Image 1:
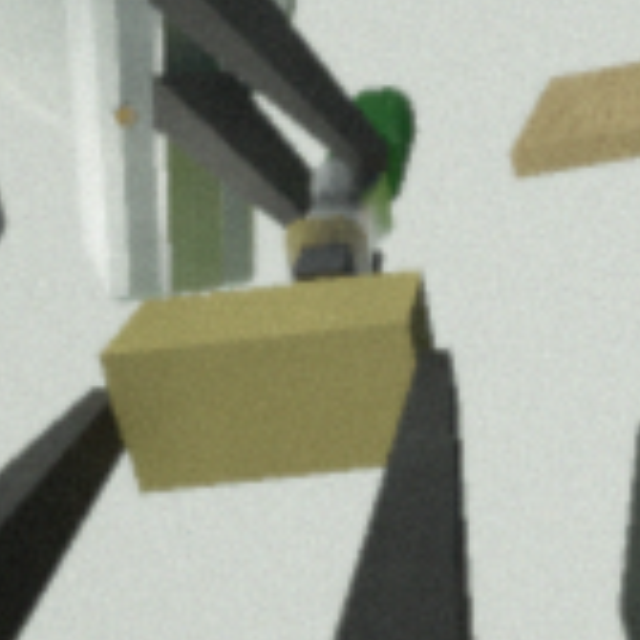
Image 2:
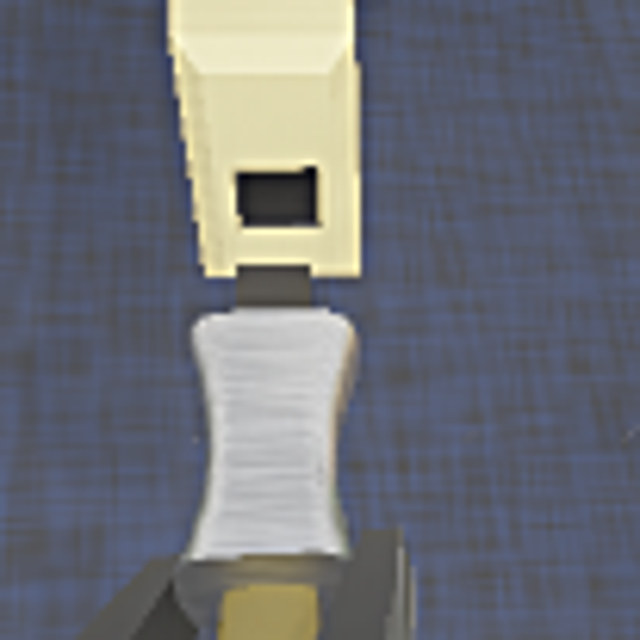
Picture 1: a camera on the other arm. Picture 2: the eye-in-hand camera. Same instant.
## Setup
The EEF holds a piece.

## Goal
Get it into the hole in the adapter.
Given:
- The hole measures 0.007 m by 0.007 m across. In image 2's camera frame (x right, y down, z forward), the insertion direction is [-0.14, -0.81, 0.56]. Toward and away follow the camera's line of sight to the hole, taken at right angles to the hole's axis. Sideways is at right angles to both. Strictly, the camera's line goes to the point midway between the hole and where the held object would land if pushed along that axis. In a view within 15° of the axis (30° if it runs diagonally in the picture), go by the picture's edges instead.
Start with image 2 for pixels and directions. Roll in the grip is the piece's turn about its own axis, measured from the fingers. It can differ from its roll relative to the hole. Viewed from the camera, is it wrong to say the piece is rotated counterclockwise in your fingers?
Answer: Yes
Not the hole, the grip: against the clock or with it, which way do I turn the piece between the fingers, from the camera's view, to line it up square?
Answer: against
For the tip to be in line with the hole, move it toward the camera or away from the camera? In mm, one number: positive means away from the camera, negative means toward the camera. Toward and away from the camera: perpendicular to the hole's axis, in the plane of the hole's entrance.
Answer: +2.5
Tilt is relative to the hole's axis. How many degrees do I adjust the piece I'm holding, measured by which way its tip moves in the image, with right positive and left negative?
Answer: -2°
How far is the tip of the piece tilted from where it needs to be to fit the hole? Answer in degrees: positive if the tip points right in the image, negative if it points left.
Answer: +2°
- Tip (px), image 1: (321, 292)
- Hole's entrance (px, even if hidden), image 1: (321, 340)
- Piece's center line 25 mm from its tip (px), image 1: (347, 219)
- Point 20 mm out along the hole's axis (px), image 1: (350, 273)
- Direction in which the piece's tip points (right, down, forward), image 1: [0.04, 0.43, -0.90]
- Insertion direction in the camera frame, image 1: [0.01, 0.40, -0.92]
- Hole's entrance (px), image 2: (278, 198)
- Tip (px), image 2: (276, 288)
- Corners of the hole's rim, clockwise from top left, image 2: (236, 171), (314, 170), (318, 225), (242, 226)
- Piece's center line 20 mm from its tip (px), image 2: (273, 468)
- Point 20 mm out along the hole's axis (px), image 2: (282, 360)
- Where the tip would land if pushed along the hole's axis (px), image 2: (274, 178)
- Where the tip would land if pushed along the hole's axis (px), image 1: (298, 341)
